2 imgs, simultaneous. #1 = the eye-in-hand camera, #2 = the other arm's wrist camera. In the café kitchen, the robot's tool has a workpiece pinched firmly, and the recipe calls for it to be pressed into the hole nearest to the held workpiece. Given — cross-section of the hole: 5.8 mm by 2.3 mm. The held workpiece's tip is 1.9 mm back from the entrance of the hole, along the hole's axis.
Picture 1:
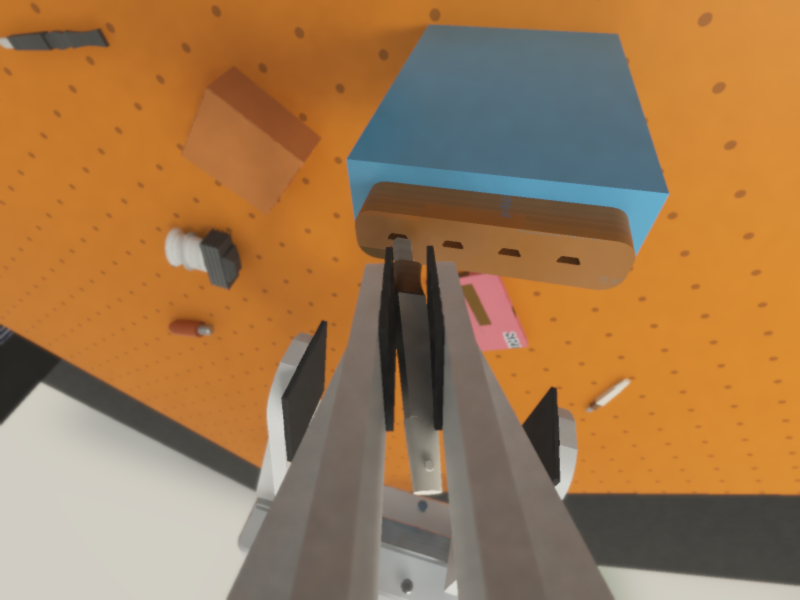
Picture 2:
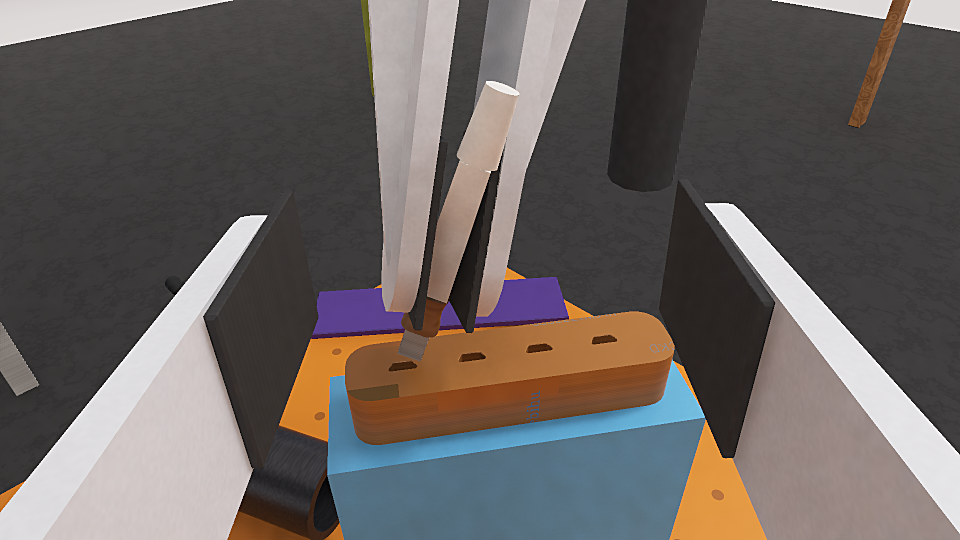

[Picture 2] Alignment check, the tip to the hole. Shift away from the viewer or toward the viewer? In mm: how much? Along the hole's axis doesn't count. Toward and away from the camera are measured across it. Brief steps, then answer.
Picture 2: tip at [409, 355], hole at [402, 365]
Picture 1: tip at [402, 240], hole at [398, 237]
Let g be the gap along the axis, d the offset away from picture 2's camera, and s the offset to the right in picture 2
s ≈ 1.7 mm
In picture 2 it looks 2.0 mm out along the axis: 0.71 g + 0.7 d - 0.01 s = 2.0
In picture 1 it looks 0.3 mm out along the axis: 0.67 g - 0.71 d - 0.22 s = 0.3
Solving: g = 2.0 mm, d = 0.9 mm
=> 0.9 mm toward
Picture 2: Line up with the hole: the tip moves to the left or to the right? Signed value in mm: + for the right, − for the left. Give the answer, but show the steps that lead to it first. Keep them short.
Tip at [409, 355], hole at [402, 365]
Gap along the axis ≈ 1.9 mm
Pushed straight in, it lands at [410, 361]
Its miss has a component of 8.4 px to the right
Scale that way ≈ 4.83 px/mm
Offset = 8.4 / 4.83 = 1.7 mm
=> -1.7
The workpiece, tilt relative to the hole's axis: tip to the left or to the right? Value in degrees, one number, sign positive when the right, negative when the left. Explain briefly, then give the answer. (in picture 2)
Tip at [409, 355]
50 mm back along its center line: [481, 149]
If it were straight, that would be at [384, 128]
The difference has a component of 92.0 px to the right
At about 6.26 px/mm, that's 92.0 / 6.26 = 14.7 mm
Its back end leans asin(14.7 / 50) = 17° that way, so its tip points to the left
=> -17
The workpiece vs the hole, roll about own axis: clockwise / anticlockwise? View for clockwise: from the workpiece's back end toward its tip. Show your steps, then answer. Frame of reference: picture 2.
Across its tip, its midline runs from [398, 351] to [421, 359]
Matched to the hole, that would run from [397, 354] to [421, 355]
So it's rolled about 20° clockwise
=> clockwise
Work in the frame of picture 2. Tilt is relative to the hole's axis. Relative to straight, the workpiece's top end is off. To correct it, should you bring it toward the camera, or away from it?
away
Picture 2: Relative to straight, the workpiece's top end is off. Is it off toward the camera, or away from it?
toward
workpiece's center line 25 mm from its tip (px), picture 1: [410, 321]
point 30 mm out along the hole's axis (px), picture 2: [388, 246]
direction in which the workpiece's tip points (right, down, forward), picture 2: [-0.29, 0.73, 0.61]
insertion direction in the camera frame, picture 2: [0.01, 0.80, 0.59]
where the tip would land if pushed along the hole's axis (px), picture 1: [404, 235]
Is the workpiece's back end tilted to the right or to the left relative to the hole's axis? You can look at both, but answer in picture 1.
right
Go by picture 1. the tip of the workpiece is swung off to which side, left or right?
left
